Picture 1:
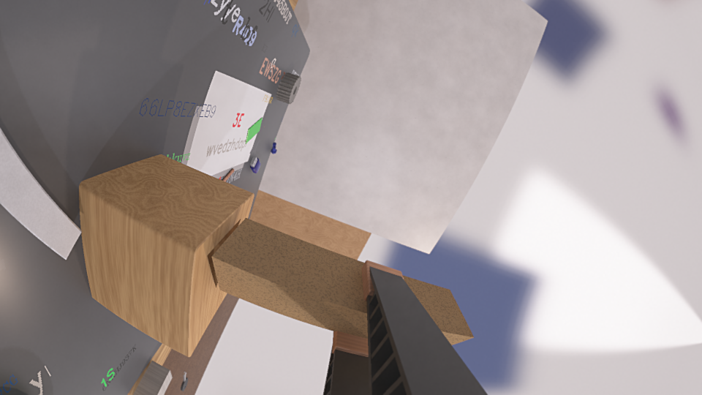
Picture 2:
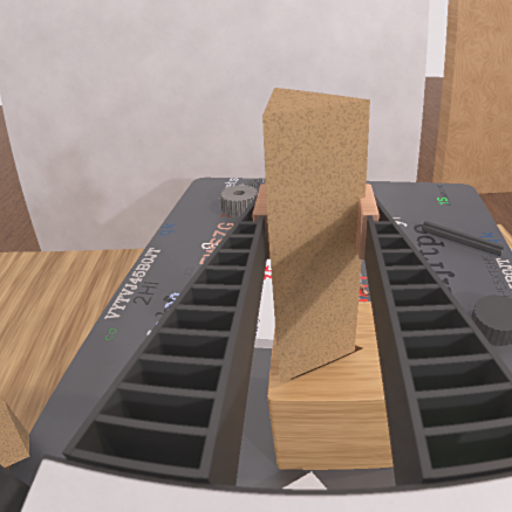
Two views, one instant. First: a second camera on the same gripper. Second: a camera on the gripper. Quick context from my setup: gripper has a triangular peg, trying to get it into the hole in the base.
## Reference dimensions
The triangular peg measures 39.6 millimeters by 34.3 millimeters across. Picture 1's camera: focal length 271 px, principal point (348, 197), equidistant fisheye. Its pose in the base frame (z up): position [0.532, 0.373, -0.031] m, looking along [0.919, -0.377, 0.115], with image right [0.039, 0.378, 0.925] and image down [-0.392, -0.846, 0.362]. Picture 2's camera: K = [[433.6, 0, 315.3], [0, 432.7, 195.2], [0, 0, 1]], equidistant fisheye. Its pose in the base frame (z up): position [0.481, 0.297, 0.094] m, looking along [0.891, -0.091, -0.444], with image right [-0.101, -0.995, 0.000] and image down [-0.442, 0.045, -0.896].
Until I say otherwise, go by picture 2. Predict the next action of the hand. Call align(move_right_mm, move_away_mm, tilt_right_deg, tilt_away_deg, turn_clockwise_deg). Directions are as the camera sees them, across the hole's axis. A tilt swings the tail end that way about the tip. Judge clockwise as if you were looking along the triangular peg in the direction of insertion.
align(4.9, 5.3, 0, 0, 0)
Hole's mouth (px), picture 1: (222, 254)
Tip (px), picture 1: (226, 254)
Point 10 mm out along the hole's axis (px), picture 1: (240, 262)
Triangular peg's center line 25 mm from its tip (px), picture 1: (276, 275)
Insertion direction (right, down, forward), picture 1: [-0.93, -0.36, -0.12]
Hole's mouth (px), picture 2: (316, 348)
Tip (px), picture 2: (306, 351)
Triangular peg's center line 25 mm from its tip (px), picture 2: (305, 313)
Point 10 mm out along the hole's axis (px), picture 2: (316, 334)
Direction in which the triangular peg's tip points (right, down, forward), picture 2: [0.00, 0.90, 0.44]
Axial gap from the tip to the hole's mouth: 4 mm
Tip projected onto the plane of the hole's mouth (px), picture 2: (306, 356)
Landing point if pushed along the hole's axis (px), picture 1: (219, 251)
